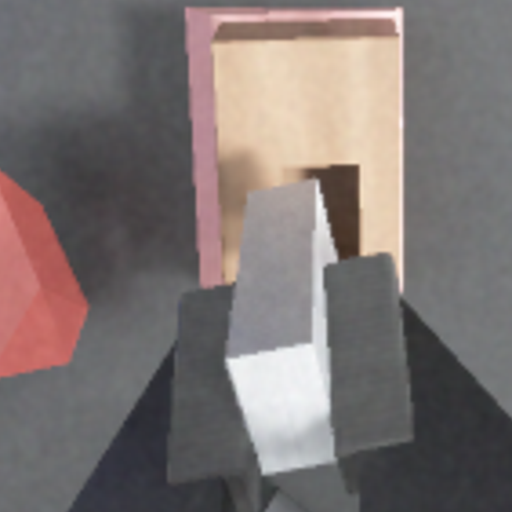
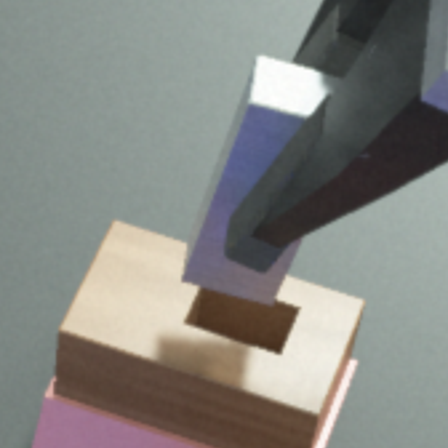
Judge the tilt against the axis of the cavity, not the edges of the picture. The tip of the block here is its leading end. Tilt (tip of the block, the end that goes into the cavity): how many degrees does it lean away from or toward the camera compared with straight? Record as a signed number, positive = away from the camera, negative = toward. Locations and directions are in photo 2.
2°
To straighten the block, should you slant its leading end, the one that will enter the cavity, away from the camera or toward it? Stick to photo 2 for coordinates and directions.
toward
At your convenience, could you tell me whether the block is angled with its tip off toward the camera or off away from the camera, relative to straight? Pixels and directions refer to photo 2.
Away
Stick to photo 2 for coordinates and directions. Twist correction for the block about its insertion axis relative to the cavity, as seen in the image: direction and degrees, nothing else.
clockwise 12°
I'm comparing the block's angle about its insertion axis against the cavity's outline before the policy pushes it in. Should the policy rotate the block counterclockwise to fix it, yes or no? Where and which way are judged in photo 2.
No.
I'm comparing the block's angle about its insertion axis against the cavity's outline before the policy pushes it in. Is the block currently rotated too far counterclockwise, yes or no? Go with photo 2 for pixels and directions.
Yes.
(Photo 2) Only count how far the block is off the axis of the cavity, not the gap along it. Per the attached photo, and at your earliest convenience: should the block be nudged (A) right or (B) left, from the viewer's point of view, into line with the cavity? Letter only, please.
A
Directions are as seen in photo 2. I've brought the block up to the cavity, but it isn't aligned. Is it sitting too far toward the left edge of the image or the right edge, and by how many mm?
The left edge, 3 mm
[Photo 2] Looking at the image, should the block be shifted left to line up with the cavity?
No
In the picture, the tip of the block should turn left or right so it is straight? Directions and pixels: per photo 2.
right
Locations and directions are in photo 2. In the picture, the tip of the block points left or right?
left
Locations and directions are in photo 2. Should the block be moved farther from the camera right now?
Yes
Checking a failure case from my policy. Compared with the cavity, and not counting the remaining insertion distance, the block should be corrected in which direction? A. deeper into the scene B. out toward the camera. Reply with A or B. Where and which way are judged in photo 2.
A
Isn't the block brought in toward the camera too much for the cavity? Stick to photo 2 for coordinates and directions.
Yes
